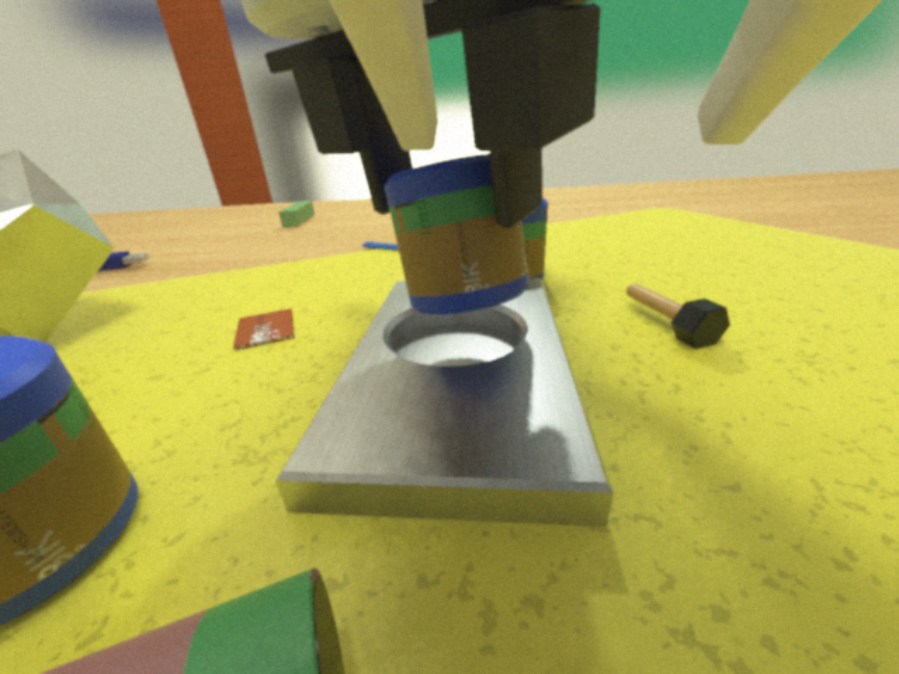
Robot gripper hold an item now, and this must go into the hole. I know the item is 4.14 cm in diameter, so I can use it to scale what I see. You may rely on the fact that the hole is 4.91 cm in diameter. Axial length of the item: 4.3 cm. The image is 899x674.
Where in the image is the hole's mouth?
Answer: (454, 327)
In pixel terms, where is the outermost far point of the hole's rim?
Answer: (454, 301)
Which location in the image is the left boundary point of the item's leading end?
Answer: (417, 308)
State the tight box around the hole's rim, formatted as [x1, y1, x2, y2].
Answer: [388, 300, 522, 362]
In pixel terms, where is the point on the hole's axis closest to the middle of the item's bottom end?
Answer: (453, 297)
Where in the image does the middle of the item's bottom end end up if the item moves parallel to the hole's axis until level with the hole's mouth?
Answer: (471, 329)
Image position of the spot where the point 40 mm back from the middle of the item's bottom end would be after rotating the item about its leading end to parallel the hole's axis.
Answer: (465, 175)
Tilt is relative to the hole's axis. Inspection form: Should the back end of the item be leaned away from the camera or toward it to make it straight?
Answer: The back end should be leaned 11° toward the camera.
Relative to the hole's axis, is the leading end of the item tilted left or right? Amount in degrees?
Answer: Right, 8°
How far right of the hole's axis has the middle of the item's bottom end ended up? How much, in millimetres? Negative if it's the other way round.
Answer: +6
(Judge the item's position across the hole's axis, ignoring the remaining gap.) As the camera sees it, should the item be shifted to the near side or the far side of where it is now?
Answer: the far side
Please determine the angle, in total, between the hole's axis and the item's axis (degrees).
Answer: 13°
